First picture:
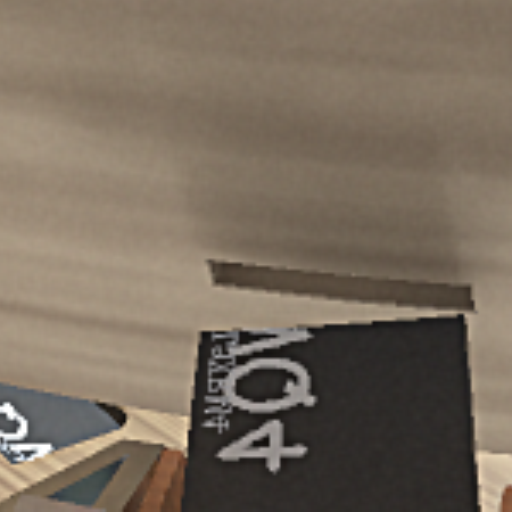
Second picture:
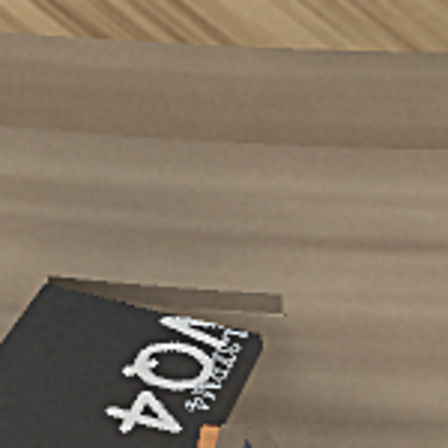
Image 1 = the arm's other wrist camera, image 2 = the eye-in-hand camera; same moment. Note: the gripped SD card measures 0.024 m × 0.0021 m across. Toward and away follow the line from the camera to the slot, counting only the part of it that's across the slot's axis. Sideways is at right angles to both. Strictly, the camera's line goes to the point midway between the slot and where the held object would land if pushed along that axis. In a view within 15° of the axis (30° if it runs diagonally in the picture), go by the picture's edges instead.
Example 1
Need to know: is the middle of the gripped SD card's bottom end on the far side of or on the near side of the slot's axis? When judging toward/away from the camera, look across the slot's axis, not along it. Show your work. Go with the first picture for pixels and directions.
The first picture: leading end at (332, 330), slot at (338, 287)
The second picture: leading end at (151, 315), slot at (162, 297)
Let g be the gap along the axis, d the offset away from the first picture's camera, and s the offset to the right in the first picture
s ≈ 0.8 mm
In the first picture it looks 3.9 mm out along the axis: 0.74 g + 0.67 d = 3.9
In the second picture it looks 2.1 mm out along the axis: 0.75 g - 0.66 d - 0.07 s = 2.1
Solving: g = 4.1 mm, d = 1.3 mm
Answer: far side
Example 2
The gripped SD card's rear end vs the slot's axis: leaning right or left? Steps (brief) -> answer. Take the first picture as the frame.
Leading end at (332, 330)
10 mm back along its center line: (330, 416)
If it were straight, that would be at (304, 412)
The difference has a component of 25.9 px right
At about 12.04 px/mm, that's 25.9 / 12.04 = 2.2 mm
Its rear end leans asin(2.2 / 10) = 13° that way, so its leading end points left
Answer: right
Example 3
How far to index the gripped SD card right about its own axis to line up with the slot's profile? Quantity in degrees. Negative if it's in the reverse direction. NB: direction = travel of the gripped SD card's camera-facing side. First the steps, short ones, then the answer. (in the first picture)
Across its leading end, its midline runs from (203, 337) to (466, 320)
Matched to the slot, that would run from (202, 336) to (466, 322)
So it's rolled about 1° left
Answer: +1
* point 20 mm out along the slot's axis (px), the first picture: (279, 453)
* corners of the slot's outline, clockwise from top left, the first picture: (207, 261), (470, 287), (474, 311), (214, 284)
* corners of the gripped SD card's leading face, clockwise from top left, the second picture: (45, 281), (261, 332), (263, 347), (49, 296)
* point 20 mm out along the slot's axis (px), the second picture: (125, 445)
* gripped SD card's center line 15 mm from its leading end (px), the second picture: (88, 417)
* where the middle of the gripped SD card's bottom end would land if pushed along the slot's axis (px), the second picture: (158, 287)
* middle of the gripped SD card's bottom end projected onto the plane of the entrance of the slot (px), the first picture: (343, 299)
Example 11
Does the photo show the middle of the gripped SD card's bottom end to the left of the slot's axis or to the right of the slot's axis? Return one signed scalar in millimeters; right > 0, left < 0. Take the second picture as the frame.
-0.7
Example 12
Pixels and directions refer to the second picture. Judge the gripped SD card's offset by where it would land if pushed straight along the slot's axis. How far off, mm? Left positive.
0.7 mm
